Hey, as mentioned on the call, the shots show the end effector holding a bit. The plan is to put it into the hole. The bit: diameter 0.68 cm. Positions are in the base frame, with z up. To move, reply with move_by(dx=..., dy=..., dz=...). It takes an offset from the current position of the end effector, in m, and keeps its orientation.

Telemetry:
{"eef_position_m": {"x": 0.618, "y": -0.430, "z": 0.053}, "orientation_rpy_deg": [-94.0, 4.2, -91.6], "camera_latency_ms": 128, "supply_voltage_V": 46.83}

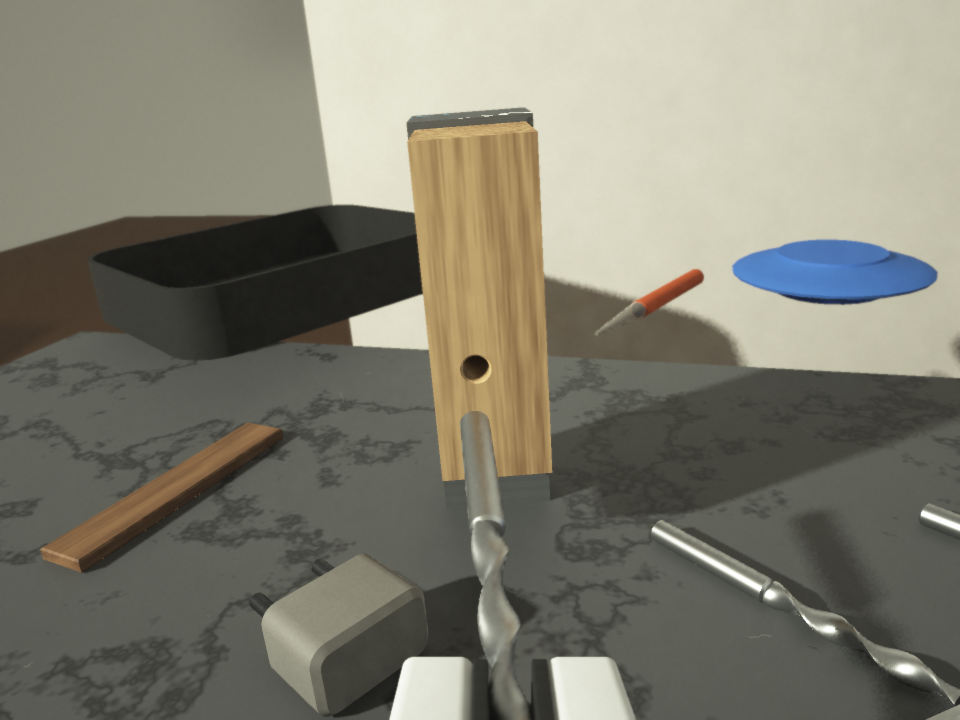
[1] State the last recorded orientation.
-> [-94.0, 4.2, -91.6]
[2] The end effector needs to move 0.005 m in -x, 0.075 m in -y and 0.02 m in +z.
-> move_by(dx=-0.005, dy=-0.075, dz=0.020)
